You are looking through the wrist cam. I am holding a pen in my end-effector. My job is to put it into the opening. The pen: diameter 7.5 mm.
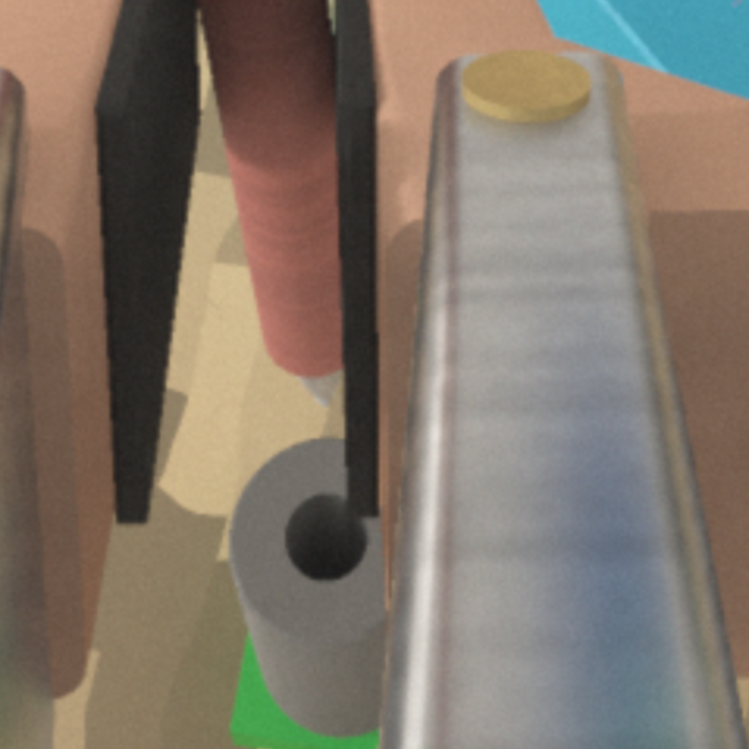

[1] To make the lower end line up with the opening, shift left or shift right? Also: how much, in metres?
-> 0.002 m left

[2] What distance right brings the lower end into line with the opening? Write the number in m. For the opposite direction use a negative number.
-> -0.002

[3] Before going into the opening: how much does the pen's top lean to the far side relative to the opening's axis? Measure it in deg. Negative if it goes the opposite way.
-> 4.3

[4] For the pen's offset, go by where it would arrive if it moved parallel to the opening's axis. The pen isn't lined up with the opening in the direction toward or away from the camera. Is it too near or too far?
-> Too near

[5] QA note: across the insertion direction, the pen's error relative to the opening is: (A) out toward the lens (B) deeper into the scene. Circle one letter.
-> A

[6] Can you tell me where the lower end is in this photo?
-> (325, 402)

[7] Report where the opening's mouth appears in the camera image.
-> (326, 536)

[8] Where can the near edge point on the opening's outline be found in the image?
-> (332, 581)

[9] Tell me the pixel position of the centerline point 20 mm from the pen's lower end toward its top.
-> (304, 269)

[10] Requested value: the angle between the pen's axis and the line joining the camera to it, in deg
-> 25.6

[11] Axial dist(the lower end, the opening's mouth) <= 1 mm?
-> no

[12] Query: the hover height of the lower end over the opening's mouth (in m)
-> 0.041

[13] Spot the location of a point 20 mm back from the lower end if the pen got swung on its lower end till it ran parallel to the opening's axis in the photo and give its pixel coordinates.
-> (309, 289)

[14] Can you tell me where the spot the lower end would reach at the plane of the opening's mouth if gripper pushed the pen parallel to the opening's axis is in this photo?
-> (348, 569)

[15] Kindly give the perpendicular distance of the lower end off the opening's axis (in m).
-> 0.004
